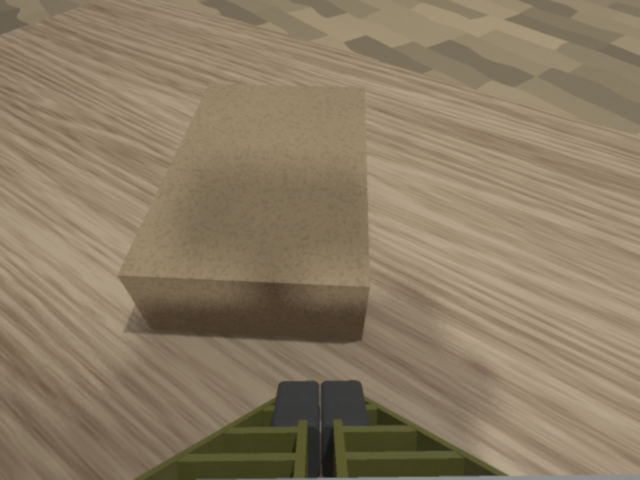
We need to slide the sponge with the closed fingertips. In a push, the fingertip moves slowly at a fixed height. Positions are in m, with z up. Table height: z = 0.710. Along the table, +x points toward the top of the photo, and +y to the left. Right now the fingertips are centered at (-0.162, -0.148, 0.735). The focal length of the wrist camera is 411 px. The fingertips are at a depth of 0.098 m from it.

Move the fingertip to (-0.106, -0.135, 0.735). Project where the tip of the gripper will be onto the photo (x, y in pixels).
(282, 232)

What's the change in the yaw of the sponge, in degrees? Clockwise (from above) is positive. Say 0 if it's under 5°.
0
